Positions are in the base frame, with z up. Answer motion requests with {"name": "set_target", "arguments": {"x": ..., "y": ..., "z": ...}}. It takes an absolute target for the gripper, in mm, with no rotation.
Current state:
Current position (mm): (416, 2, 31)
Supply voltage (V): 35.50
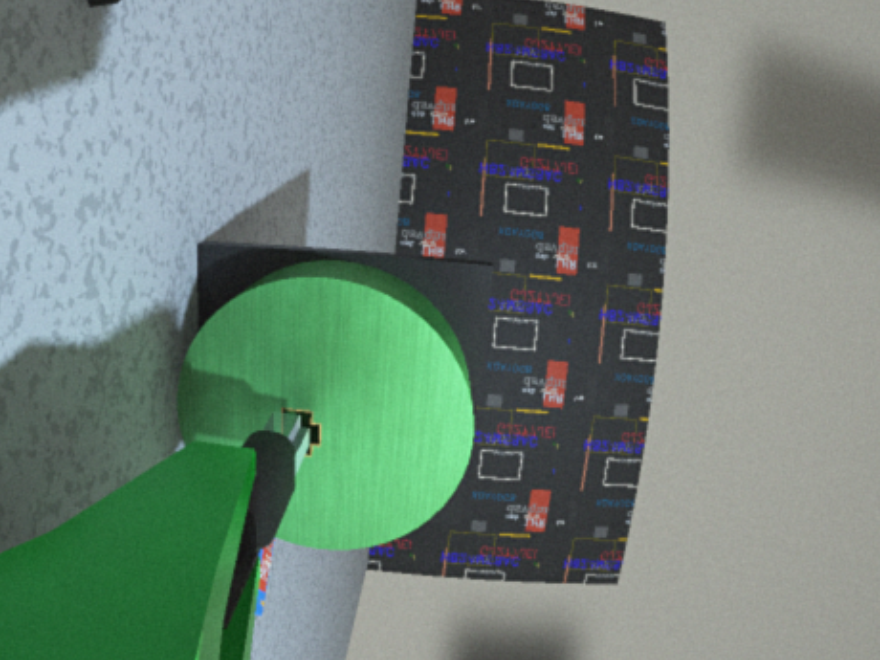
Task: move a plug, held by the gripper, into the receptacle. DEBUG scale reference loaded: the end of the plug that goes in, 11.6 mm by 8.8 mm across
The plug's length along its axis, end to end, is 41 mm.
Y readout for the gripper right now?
2
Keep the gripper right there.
{"name": "set_target", "arguments": {"x": 416, "y": 2, "z": 31}}
